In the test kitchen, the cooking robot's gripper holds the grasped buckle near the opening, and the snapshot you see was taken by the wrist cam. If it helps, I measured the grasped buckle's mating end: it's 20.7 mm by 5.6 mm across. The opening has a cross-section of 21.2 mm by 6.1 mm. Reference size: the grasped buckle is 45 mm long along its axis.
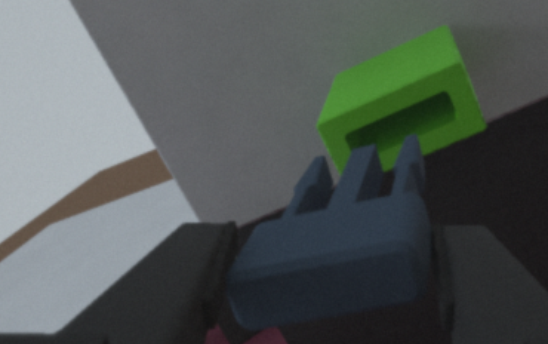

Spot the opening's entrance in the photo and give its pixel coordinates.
[400, 127]
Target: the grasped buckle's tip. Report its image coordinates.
[368, 160]
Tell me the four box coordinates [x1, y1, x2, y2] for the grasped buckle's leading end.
[313, 133, 425, 186]
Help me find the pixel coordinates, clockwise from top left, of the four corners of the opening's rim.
[342, 135], [446, 89], [459, 118], [356, 163]
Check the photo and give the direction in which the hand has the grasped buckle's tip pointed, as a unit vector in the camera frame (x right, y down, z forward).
[0.14, -0.42, 0.89]
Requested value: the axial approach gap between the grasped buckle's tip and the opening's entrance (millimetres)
12.8 mm
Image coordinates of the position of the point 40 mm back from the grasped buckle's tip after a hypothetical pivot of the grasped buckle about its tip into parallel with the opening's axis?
[354, 263]
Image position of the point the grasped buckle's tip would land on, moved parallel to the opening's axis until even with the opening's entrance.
[371, 139]
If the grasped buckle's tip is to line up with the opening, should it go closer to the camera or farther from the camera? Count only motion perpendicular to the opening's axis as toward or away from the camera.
Closer
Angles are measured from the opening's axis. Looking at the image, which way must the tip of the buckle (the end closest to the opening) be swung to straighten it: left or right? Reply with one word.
left
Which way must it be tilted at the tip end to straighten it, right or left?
left
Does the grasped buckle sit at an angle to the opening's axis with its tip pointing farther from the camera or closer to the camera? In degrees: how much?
Closer, 2°
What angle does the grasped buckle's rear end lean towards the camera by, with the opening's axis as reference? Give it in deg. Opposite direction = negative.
-2
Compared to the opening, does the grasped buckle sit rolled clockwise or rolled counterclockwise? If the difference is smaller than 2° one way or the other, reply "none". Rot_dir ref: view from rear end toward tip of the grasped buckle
Clockwise
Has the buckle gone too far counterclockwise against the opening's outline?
No
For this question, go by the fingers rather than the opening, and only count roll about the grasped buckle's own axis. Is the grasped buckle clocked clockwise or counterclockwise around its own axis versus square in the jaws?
Counterclockwise
